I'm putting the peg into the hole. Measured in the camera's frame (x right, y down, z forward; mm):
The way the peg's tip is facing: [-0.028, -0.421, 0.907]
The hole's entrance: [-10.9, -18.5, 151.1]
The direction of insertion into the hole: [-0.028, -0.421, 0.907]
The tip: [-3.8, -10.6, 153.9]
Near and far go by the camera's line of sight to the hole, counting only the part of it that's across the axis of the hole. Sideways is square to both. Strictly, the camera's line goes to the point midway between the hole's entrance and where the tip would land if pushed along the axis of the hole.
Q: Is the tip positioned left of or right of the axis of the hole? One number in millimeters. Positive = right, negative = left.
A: 7.5
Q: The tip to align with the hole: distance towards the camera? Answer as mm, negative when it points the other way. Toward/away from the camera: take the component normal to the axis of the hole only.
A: 7.9
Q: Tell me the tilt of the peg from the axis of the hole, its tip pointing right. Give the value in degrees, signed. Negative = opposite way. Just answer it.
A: 0
